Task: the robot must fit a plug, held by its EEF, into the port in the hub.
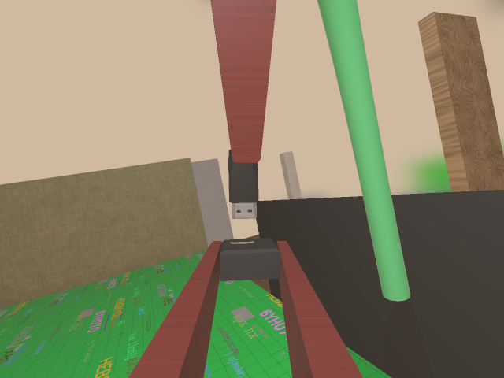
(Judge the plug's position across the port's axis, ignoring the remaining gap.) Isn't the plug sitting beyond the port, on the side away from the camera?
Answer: No
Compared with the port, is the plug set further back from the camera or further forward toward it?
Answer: Further forward
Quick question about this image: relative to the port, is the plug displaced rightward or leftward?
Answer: It's displaced rightward.
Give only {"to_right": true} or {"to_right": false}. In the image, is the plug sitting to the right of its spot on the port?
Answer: {"to_right": true}
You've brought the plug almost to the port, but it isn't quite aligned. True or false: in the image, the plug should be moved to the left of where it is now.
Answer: True
